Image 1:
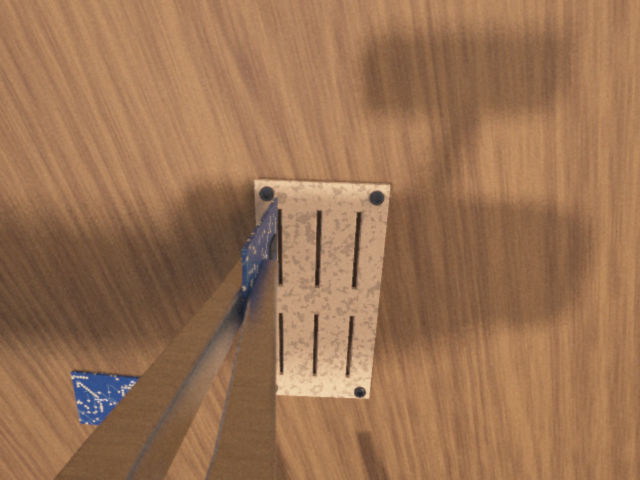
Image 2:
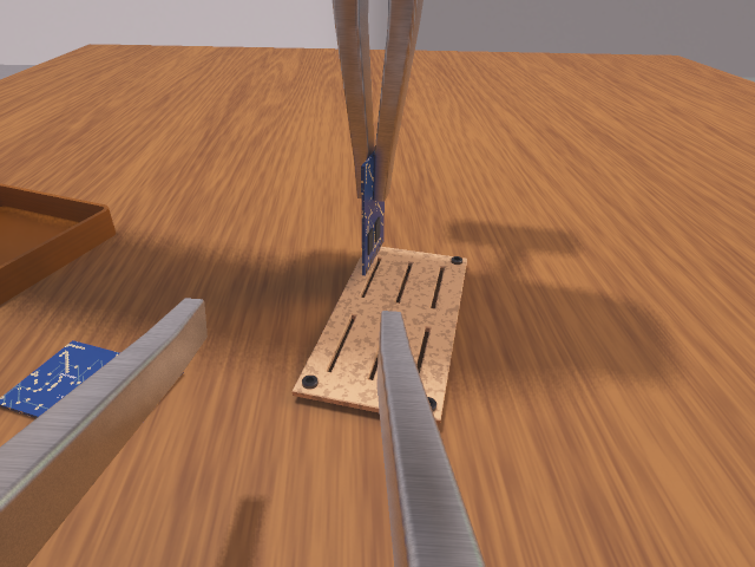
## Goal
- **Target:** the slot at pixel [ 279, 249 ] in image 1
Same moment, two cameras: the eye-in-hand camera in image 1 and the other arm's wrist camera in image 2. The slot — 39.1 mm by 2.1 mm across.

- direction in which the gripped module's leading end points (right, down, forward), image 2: [-0.01, 0.85, 0.53]
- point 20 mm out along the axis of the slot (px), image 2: [372, 242]
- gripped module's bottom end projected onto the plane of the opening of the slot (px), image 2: [373, 268]
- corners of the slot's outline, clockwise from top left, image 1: [276, 209], [281, 209], [282, 286], [277, 286]
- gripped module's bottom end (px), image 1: [275, 240]
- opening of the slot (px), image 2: [371, 276]
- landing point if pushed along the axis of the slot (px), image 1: [277, 234]
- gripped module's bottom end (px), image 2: [373, 257]
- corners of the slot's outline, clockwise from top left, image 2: [377, 257], [381, 257], [364, 297], [359, 296]

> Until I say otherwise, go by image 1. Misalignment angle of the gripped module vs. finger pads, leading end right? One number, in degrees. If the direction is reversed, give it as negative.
1

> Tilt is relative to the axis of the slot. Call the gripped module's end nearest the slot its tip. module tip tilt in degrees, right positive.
2

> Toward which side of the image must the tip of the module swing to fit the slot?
Left

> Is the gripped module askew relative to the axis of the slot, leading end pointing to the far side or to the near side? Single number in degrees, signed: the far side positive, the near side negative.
1

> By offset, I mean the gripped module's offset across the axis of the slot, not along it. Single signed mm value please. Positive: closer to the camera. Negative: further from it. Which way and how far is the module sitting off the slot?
7

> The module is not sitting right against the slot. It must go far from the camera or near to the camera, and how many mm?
Far from the camera, by 7 mm.
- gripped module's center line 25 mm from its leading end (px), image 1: [264, 263]
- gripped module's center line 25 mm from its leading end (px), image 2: [373, 214]

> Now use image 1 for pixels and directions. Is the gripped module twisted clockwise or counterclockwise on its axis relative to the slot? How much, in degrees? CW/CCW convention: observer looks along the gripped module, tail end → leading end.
1° clockwise
